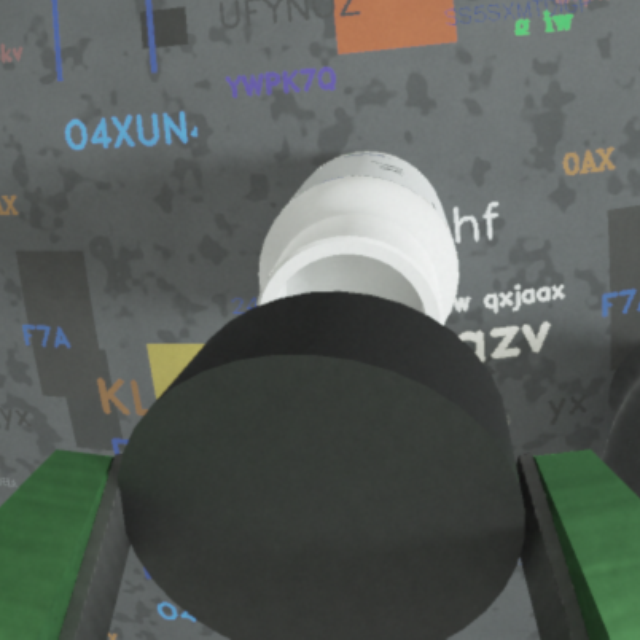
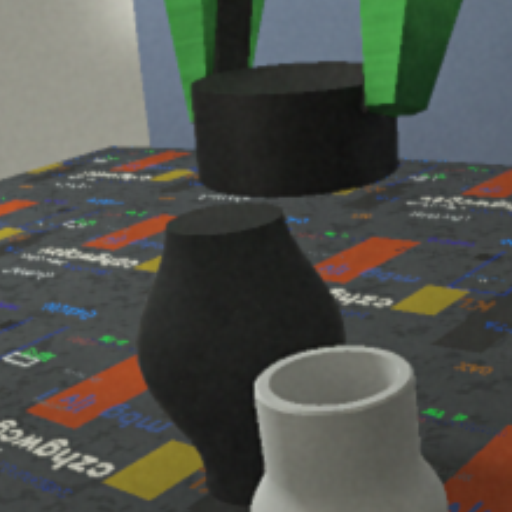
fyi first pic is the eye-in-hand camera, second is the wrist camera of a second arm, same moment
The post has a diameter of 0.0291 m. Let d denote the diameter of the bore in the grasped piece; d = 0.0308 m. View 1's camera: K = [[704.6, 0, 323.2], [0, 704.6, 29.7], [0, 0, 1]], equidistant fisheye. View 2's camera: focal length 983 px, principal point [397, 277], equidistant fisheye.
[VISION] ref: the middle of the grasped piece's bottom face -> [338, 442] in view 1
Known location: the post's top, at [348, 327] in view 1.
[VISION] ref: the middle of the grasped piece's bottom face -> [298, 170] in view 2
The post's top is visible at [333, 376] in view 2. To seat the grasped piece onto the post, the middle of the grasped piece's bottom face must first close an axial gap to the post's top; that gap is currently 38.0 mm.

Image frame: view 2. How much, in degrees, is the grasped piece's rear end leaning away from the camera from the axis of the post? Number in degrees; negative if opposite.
-2
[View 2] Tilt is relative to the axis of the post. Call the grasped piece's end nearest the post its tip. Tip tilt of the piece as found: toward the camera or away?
As found, the tip is tilted 2° away from the camera.
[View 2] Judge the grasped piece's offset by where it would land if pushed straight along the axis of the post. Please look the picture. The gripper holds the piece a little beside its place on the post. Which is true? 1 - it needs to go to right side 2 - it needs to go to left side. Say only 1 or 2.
1
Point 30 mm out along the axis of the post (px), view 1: [331, 419]
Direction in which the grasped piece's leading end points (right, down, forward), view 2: [0.04, 0.94, 0.35]
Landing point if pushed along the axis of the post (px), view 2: [321, 378]
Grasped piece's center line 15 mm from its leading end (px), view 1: [315, 526]
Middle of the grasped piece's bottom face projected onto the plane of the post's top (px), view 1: [358, 318]
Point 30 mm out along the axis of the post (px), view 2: [316, 215]
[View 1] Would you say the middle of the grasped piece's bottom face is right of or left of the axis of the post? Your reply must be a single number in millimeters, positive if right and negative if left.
+1
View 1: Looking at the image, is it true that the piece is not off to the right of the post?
No
